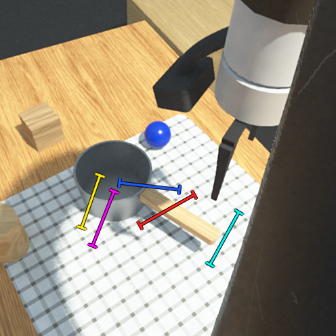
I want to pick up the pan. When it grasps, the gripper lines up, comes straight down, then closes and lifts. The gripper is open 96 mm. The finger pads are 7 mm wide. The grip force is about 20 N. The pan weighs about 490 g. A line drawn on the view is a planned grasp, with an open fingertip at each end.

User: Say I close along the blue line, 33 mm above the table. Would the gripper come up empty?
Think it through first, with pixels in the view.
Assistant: Open fingertips: (119, 182) and (179, 189)
Way in: clear.
The fingers overlap it by 33 mm from their tips.
Width at the pads: 6 mm
Once gripped, the pads press on it head-on.
Weight: about 490 g
Center of mass: (118, 187), 49 mm horizontally from the middle of where it's gripped
The pads can hold that.
Answer: No.
